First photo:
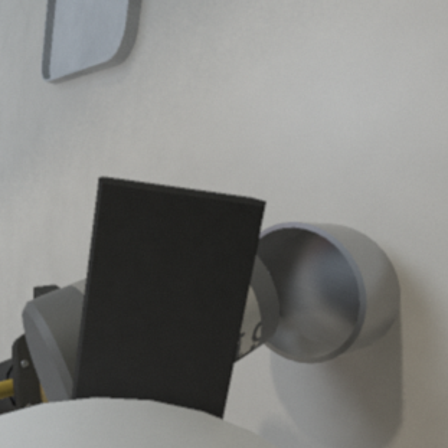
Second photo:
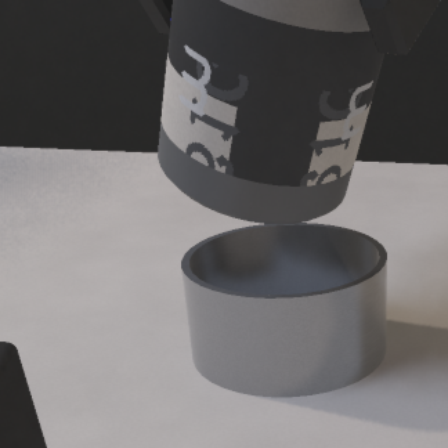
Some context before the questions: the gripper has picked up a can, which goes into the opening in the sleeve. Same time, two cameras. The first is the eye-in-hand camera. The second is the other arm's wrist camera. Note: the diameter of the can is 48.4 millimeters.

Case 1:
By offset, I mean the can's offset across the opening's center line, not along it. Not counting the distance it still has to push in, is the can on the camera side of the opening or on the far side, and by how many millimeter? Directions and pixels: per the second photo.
On the camera side, 7.8 mm.
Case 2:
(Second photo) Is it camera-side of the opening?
Yes.
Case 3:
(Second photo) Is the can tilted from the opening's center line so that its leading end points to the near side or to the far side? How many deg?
13° to the far side
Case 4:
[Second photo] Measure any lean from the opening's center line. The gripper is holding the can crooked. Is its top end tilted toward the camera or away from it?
toward
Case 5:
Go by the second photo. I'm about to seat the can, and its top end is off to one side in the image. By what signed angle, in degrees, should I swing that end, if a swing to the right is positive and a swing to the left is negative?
-14°
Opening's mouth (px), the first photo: (291, 290)
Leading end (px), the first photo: (231, 285)
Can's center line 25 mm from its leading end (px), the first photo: (182, 310)
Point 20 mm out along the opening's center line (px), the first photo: (260, 295)
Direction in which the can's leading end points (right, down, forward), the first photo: [0.84, -0.29, 0.47]
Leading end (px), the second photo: (252, 175)
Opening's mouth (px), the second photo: (284, 256)
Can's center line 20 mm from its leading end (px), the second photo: (266, 101)
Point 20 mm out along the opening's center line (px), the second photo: (280, 185)
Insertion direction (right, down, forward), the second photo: [0.02, 0.85, 0.52]
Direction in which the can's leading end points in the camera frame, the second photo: [-0.23, 0.70, 0.67]
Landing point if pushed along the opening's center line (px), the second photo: (259, 268)
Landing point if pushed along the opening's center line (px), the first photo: (269, 281)
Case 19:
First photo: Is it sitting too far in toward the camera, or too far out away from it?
Too far out away from it
